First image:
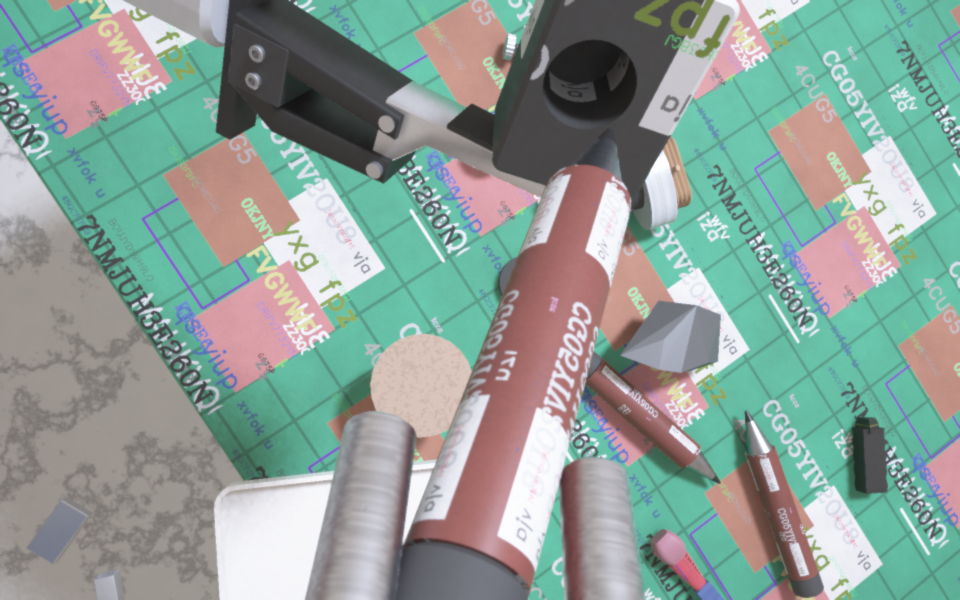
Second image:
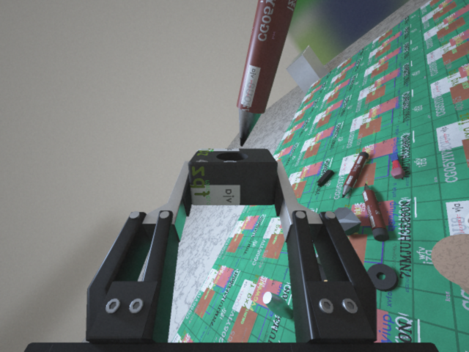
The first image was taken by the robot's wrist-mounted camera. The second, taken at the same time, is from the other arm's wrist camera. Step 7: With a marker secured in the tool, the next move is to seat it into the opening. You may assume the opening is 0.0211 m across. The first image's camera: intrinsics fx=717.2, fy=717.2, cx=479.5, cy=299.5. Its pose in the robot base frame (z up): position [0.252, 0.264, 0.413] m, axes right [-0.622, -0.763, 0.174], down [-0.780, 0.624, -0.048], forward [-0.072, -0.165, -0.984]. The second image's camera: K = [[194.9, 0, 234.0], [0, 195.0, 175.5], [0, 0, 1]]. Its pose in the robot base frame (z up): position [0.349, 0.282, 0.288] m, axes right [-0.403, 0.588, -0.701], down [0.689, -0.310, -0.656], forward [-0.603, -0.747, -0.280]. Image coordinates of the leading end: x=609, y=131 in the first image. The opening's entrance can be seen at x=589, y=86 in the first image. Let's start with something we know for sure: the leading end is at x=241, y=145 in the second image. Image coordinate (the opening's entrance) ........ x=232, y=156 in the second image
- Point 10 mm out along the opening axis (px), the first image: x=593, y=105
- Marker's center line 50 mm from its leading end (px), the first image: x=559, y=284
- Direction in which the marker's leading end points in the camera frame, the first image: [0.30, -0.71, 0.64]
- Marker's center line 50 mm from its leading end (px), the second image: x=261, y=64
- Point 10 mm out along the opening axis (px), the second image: x=232, y=141
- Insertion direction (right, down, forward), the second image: [0.00, 0.93, 0.36]
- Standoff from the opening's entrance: 5.3 mm
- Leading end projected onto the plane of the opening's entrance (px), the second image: x=241, y=153
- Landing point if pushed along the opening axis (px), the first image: x=607, y=120
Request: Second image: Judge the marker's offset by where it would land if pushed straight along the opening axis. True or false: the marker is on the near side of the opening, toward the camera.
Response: False
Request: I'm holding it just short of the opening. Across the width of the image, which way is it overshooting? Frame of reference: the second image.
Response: To the right.
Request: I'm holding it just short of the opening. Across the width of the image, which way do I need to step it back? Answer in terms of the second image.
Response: To the left.
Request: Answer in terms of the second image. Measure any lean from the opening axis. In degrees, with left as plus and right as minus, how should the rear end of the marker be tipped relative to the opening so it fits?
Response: +12°
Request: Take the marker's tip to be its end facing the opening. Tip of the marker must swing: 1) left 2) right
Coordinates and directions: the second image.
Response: 2
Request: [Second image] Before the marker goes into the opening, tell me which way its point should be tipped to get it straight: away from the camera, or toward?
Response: Toward
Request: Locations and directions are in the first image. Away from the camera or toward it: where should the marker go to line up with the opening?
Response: Toward it
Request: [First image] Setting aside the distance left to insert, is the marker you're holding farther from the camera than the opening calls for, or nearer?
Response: Farther
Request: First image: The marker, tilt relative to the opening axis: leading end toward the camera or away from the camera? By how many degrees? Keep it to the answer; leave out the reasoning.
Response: Toward, 3°
